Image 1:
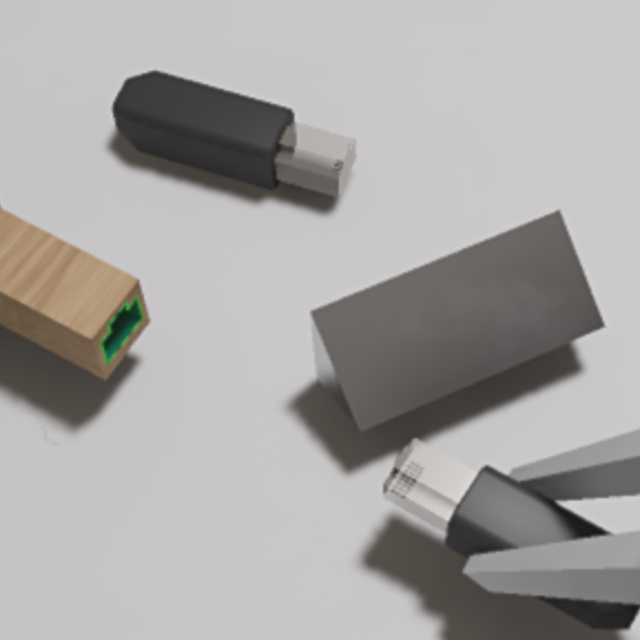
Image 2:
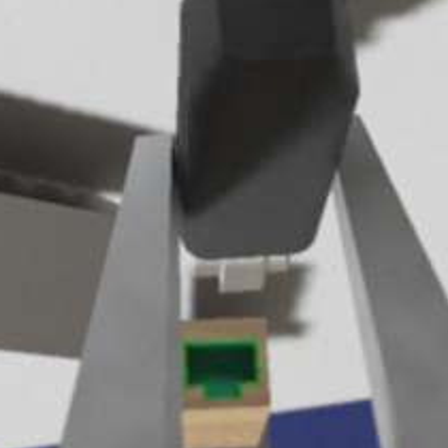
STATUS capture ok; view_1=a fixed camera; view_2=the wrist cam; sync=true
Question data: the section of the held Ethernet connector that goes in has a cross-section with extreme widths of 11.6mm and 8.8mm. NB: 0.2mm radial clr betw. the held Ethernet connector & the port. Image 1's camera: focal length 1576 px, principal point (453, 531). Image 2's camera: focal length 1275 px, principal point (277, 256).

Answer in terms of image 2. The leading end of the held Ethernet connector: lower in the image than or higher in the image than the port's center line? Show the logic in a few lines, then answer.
Tip at (237, 249), port at (221, 363)
Gap along the axis ≈ 64.5 mm
Pushed straight in, it lands at (218, 374)
Its miss has a component of 10.7 px down in the image
Scale that way ≈ 5.68 px/mm
Offset = 10.7 / 5.68 = 1.9 mm
Answer: Lower
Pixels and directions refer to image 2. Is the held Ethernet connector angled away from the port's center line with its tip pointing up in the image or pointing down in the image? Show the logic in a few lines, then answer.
Tip at (237, 249)
50 mm back along its center line: (271, 37)
If it were straight, that would be at (266, 58)
The difference has a component of 21.9 px up in the image
At about 10.26 px/mm, that's 21.9 / 10.26 = 2.1 mm
Its back end leans asin(2.1 / 50) = 2° that way, so its tip points down in the image
Answer: Down
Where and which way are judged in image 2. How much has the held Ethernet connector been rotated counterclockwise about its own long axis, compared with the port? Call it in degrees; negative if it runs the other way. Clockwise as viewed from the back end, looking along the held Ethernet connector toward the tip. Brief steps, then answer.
Across its tip, its midline runs from (190, 252) to (283, 246)
Matched to the port, that would run from (190, 250) to (284, 248)
So it's rolled about 2° counterclockwise
Answer: 2
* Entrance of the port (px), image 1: (122, 330)
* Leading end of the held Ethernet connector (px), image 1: (398, 467)
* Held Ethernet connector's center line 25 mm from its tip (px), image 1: (509, 529)
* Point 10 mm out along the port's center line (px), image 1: (163, 351)
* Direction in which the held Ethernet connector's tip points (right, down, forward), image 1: [-0.86, -0.48, 0.15]
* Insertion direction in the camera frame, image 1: [-0.87, -0.46, 0.19]
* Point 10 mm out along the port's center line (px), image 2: (223, 348)
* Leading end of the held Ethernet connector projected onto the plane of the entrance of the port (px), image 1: (122, 323)
